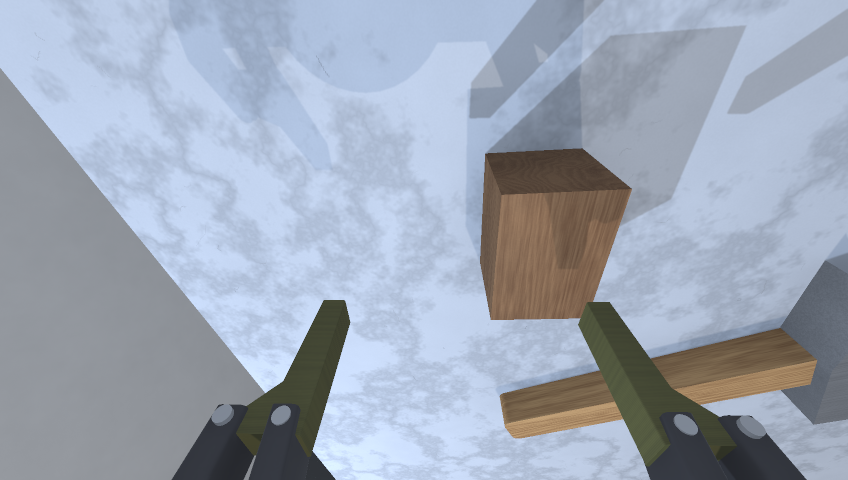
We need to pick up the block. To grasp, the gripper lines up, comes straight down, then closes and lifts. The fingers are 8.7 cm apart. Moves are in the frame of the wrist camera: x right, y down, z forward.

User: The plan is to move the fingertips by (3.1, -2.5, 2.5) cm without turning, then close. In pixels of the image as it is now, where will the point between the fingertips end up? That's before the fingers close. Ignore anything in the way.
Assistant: (524, 244)

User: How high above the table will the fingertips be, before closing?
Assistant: 2.7 cm

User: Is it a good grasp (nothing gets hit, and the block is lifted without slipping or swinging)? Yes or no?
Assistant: Yes

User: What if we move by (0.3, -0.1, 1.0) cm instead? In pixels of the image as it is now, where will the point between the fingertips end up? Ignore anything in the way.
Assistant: (467, 304)

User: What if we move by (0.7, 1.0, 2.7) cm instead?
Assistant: (471, 321)

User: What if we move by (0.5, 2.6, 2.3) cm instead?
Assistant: (468, 358)

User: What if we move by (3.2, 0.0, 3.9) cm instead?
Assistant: (516, 294)
